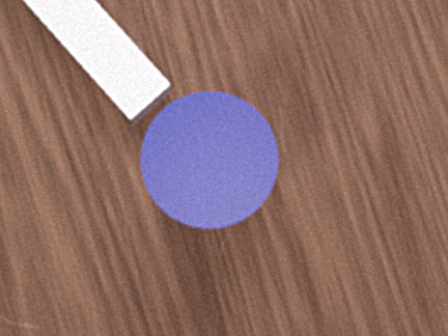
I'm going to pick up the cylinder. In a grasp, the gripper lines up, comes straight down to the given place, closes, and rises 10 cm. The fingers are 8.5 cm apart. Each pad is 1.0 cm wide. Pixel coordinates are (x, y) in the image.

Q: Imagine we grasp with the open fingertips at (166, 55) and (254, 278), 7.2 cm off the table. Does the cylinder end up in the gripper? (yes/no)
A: yes
